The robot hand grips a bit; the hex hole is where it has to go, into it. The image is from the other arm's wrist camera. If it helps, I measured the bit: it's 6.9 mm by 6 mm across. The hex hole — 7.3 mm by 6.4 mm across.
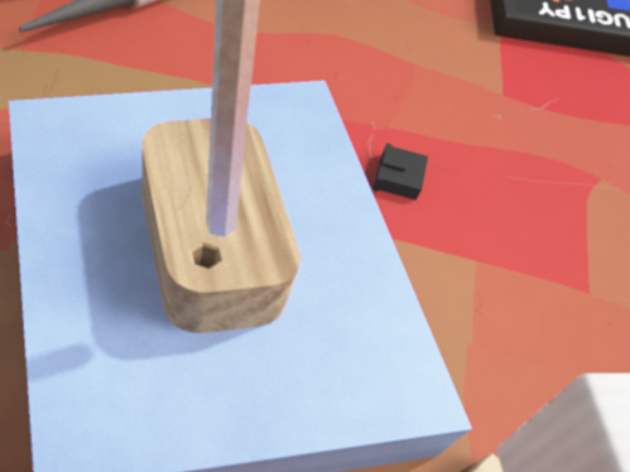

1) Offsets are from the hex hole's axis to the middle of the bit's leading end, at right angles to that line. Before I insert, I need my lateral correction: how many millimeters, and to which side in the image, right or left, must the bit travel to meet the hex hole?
2.5 mm, left
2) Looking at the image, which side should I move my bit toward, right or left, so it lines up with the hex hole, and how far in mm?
Left, 2.5 mm
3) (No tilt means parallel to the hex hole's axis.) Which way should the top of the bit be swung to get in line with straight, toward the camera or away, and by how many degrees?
Toward the camera, 3.8°
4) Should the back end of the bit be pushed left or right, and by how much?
Right, 3.8°
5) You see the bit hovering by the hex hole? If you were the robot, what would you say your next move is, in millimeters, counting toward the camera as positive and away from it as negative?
-2.8 mm
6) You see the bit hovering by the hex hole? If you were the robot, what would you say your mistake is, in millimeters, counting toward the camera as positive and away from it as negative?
+2.8 mm
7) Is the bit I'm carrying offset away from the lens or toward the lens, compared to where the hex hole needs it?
It's offset toward the lens.
